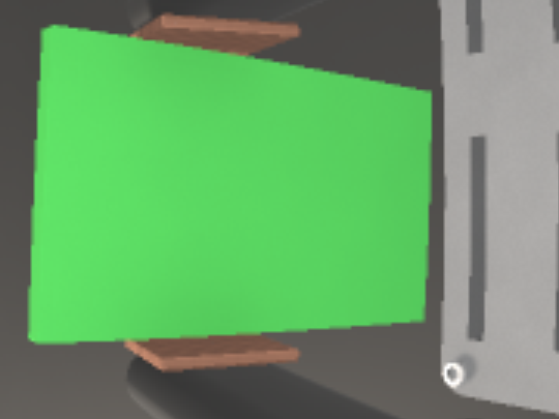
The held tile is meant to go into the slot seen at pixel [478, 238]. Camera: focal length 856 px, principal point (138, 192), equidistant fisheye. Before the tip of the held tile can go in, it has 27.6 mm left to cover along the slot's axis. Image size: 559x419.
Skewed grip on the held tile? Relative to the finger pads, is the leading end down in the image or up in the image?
down
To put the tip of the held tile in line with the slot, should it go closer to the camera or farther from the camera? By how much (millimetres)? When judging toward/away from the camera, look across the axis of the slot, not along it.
5 mm farther
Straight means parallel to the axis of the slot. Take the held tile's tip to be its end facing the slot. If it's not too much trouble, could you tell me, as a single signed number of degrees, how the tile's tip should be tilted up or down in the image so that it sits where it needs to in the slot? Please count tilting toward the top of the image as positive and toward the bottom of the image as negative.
+3°
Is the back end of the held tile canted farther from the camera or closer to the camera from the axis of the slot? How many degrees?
1° farther
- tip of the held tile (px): (422, 206)
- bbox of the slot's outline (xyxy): [467, 135, 486, 341]
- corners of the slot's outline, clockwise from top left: (470, 136), (486, 135), (483, 341), (467, 339)
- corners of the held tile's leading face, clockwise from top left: (418, 94), (431, 92), (424, 320), (410, 318)
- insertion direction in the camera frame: [0.84, 0.00, 0.54]
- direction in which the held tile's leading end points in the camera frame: [0.86, 0.05, 0.52]
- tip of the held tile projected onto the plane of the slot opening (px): (494, 204)
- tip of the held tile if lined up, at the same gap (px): (406, 243)
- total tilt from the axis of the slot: 3°
